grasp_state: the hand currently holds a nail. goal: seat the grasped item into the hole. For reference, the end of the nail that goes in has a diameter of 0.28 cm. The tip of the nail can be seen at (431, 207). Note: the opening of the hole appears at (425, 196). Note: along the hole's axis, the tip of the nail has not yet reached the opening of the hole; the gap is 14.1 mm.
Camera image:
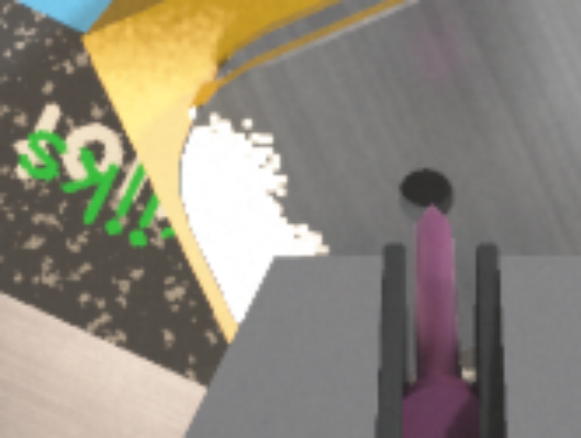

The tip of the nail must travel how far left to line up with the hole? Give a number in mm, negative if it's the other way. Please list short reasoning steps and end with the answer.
Tip at (431, 207), hole at (425, 196)
Gap along the axis ≈ 14.1 mm
Pushed straight in, it lands at (433, 138)
Its miss has a component of 6.0 px right
Scale that way ≈ 11.65 px/mm
Offset = 6.0 / 11.65 = 0.5 mm
So: 0.5

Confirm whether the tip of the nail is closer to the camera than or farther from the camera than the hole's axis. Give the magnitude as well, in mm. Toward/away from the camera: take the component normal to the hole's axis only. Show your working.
Tip at (431, 207), hole at (425, 196)
Gap along the axis ≈ 14.1 mm
Pushed straight in, it lands at (433, 138)
Its miss has a component of 57.9 px closer to the camera
Scale that way ≈ 11.2 px/mm
Offset = 57.9 / 11.2 = 5.2 mm
So: 5.2 mm closer

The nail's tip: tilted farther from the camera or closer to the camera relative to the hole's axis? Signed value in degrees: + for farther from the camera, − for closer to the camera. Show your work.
Tip at (431, 207)
20 mm back along its center line: (437, 346)
If it were straight, that would be at (429, 342)
The difference has a component of 3.0 px farther from the camera
At about 15.3 px/mm, that's 3.0 / 15.3 = 0.2 mm
Its tail end leans asin(0.2 / 20) = 1° that way, so its tip points closer to the camera
So: -1
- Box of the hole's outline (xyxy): [397, 168, 453, 222]
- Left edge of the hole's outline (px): (397, 195)
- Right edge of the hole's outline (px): (453, 196)
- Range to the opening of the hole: 12.8 cm
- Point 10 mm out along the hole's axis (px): (424, 248)
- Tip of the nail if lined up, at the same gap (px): (423, 272)
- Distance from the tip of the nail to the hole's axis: 5.2 mm
